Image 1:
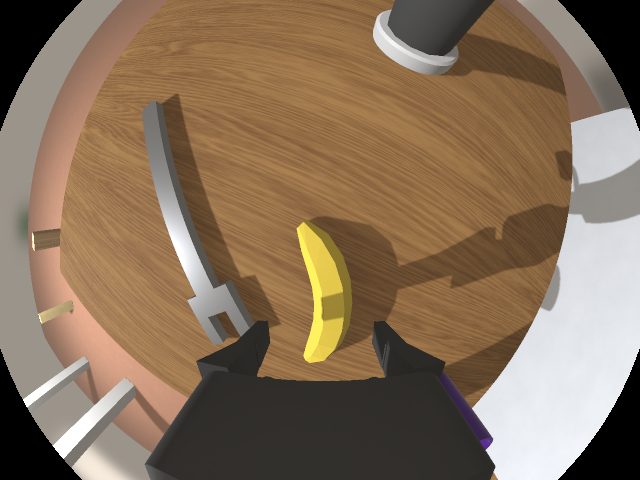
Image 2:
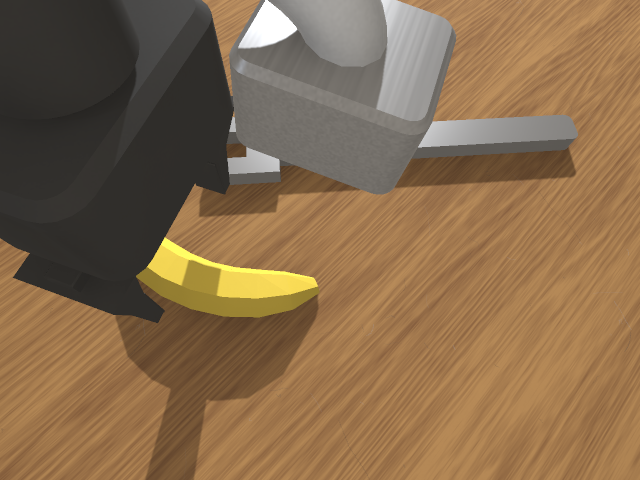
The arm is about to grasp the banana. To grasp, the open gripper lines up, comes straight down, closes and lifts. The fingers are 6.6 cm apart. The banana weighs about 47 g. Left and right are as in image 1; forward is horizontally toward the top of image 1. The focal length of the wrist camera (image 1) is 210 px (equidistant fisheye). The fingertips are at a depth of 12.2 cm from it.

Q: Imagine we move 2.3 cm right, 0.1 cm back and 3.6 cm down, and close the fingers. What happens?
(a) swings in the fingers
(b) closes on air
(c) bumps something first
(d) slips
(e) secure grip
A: e
